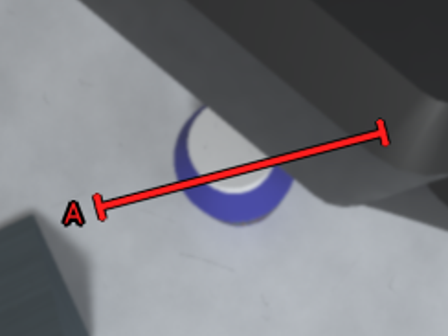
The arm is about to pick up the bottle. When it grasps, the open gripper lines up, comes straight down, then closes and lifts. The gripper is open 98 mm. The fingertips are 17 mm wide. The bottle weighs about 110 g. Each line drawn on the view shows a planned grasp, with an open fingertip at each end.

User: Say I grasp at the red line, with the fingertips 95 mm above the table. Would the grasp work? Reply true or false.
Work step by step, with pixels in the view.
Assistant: Open fingertips: [99, 207] and [382, 132]
Way in: clear.
The fingers overlap it by 12 mm from their tips.
Width at the pads: 27 mm
Once gripped, the pads press on it head-on.
Weight: about 110 g
Center of mass: [237, 168], 8 mm horizontally from the middle of where it's gripped
The pads can hold that.
Answer: true
